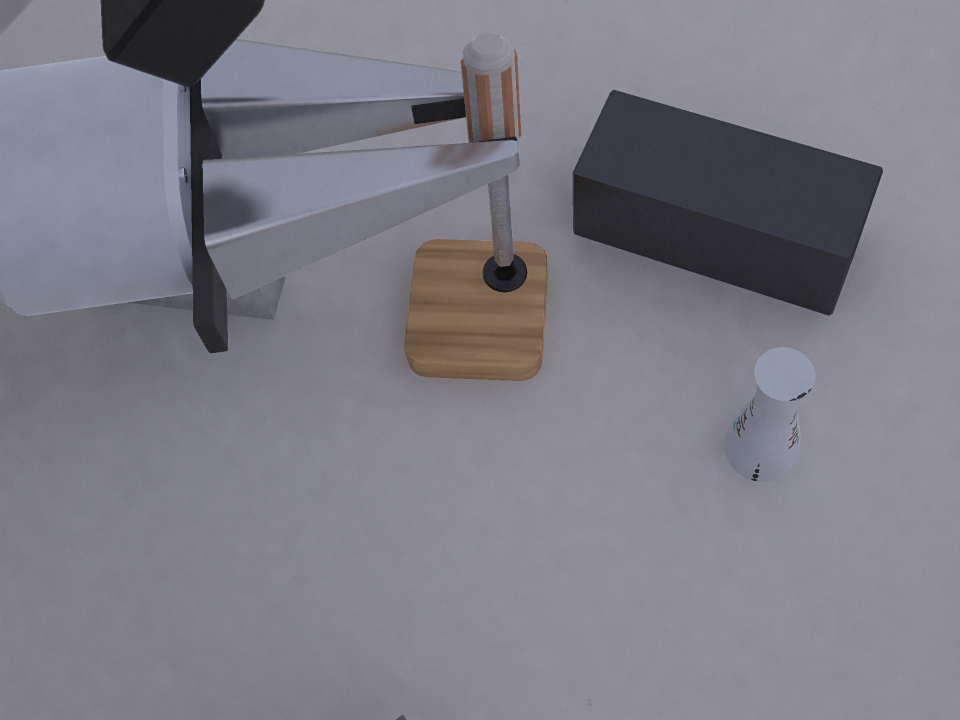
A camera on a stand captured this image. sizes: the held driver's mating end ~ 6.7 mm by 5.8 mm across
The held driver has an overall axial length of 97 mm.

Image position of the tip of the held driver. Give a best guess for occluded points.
(504, 260)
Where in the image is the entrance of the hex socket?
(504, 271)
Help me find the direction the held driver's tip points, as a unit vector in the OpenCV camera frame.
[0.06, 0.58, 0.81]
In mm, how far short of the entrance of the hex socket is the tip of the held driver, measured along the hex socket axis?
9 mm
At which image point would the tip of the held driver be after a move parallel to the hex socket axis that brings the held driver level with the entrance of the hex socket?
(505, 273)
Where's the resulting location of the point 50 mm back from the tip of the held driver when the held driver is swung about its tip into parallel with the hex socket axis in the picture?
(495, 178)
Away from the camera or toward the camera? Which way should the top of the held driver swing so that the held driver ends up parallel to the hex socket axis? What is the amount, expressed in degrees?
toward, 8.6°
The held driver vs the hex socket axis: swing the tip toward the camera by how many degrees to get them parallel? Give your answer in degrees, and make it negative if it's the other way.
-8.6
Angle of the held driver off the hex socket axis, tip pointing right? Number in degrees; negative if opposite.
-1.0
